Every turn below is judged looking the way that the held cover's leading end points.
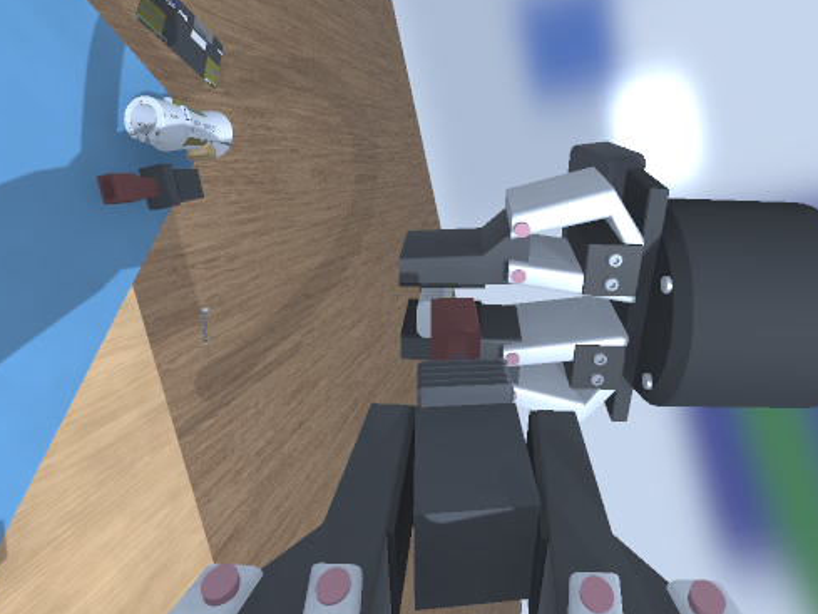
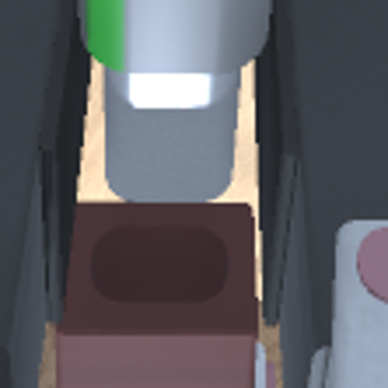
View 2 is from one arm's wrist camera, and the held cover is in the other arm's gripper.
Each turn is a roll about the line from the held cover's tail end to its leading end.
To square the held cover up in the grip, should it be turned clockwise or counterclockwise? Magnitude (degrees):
0 degrees
